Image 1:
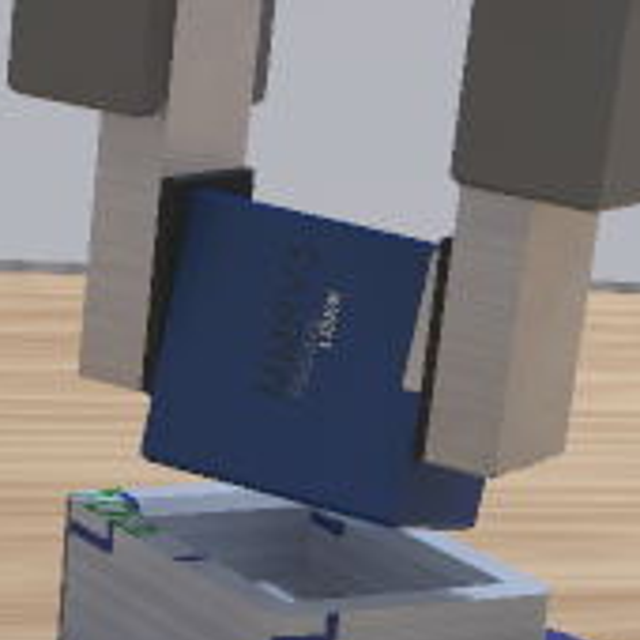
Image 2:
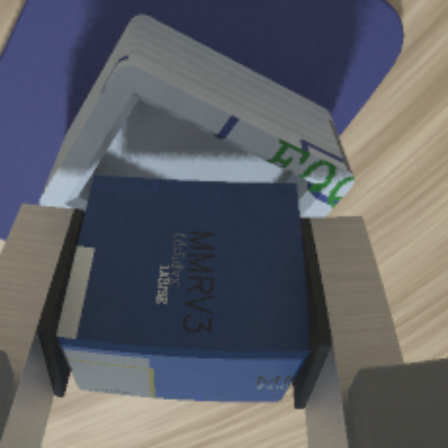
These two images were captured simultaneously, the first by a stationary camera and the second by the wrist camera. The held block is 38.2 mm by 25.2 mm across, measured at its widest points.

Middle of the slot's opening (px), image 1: (304, 540)
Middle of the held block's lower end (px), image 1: (307, 496)
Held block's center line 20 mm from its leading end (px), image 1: (340, 347)
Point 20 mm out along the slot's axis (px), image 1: (318, 393)
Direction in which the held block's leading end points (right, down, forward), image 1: [-0.22, 0.95, 0.20]
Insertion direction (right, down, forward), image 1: [-0.11, 0.92, 0.38]
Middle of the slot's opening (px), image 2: (194, 198)
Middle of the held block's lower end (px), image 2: (193, 216)
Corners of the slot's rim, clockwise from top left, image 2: (137, 104), (315, 189), (239, 272), (75, 202)
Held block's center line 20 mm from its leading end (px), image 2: (187, 302)
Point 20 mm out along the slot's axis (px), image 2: (191, 266)
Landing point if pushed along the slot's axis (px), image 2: (193, 197)
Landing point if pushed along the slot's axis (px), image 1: (302, 541)
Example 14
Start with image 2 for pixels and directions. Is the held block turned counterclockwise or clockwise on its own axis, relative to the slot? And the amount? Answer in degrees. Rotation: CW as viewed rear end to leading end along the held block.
29° counterclockwise
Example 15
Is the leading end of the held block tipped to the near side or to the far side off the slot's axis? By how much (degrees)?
12° to the near side
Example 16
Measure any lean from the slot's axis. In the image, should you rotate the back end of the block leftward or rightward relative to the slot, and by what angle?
Rightward, 2°
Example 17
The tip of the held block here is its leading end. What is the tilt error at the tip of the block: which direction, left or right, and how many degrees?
Right, 2°
